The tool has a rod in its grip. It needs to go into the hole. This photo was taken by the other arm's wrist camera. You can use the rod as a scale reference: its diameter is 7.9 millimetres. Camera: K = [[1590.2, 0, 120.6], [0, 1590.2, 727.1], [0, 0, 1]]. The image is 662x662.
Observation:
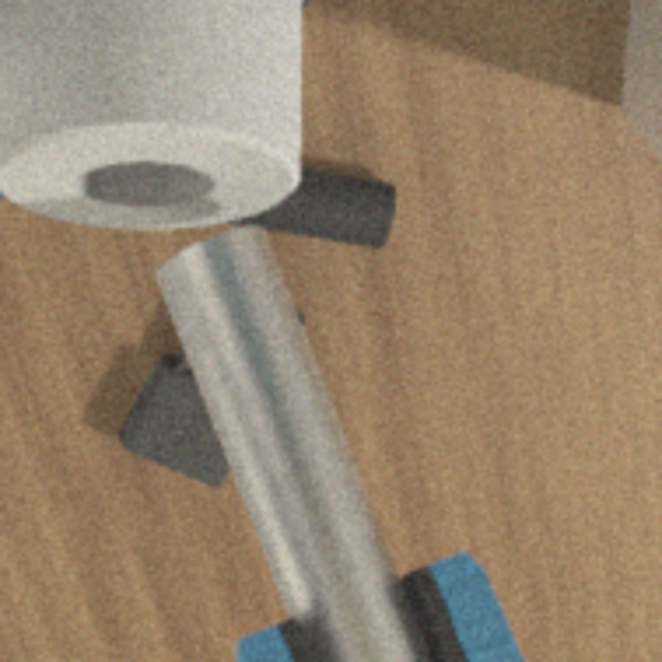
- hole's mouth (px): (145, 185)
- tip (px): (210, 253)
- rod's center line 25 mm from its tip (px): (345, 599)
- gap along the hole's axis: 3.3 mm
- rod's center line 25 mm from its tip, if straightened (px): (205, 625)
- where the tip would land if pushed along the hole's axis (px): (210, 204)

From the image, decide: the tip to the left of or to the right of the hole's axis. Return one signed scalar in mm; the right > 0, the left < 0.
4.3

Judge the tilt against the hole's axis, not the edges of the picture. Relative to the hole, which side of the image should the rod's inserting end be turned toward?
Right

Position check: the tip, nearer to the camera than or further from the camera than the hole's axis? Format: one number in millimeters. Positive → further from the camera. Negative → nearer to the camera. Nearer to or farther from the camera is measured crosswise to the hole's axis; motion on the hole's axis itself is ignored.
4.0
